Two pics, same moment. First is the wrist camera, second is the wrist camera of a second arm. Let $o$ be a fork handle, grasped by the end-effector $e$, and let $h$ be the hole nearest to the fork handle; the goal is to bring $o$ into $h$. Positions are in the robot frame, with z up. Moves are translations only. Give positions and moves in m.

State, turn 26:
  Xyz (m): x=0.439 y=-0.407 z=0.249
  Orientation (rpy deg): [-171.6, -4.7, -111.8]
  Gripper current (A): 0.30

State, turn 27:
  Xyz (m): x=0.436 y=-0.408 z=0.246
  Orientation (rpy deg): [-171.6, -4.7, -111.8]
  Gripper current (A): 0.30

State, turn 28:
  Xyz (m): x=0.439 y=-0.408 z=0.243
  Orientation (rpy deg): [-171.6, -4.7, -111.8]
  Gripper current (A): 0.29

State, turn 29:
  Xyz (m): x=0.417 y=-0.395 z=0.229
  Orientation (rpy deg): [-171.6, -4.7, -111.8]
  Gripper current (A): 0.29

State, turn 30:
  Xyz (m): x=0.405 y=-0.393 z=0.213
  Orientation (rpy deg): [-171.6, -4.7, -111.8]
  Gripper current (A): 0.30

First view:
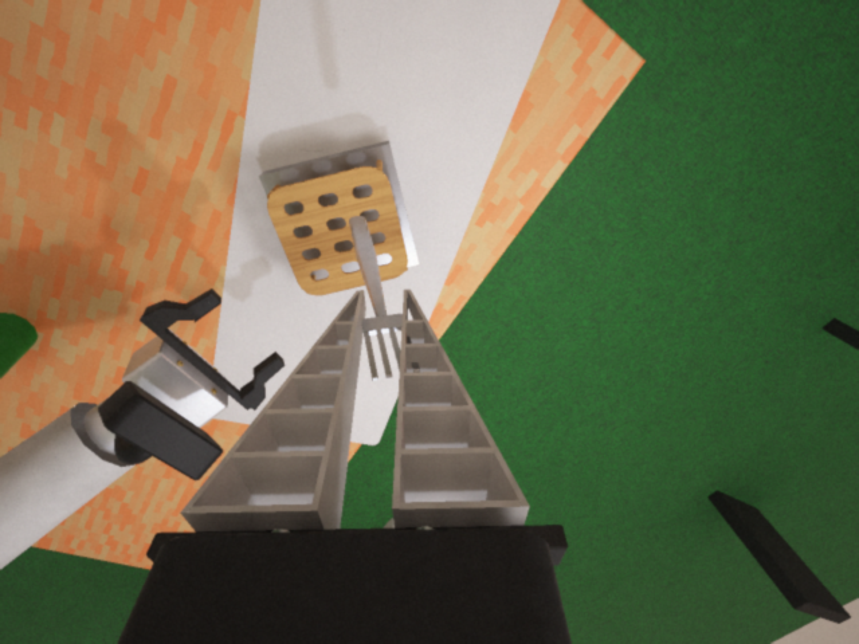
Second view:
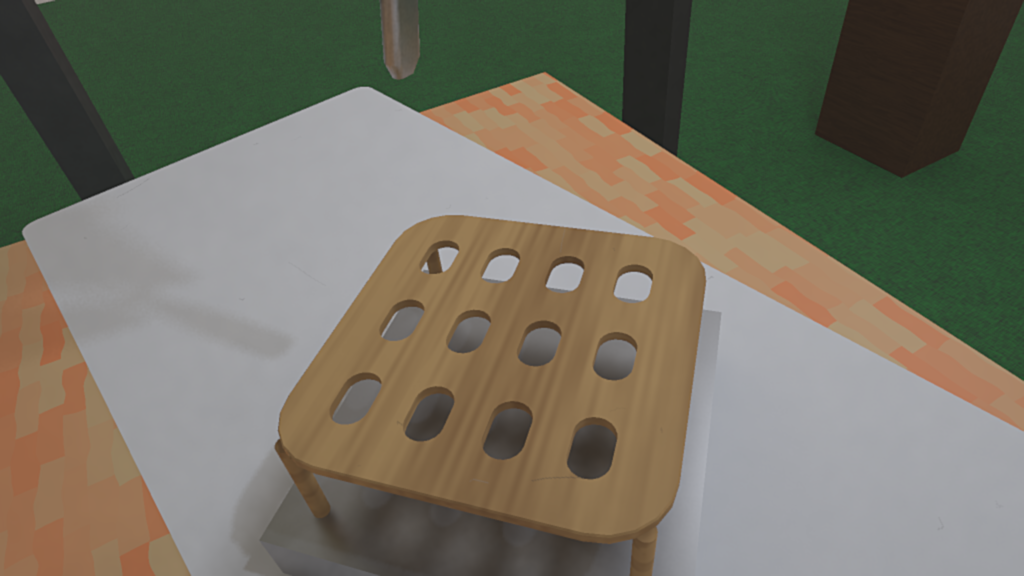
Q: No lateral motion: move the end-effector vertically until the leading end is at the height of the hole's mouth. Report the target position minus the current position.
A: x=0.000 y=0.000 z=-0.061
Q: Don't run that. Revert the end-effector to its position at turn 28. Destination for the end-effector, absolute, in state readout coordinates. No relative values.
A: x=0.439 y=-0.408 z=0.243
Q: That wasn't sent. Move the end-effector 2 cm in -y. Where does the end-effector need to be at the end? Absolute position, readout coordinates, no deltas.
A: x=0.405 y=-0.413 z=0.213
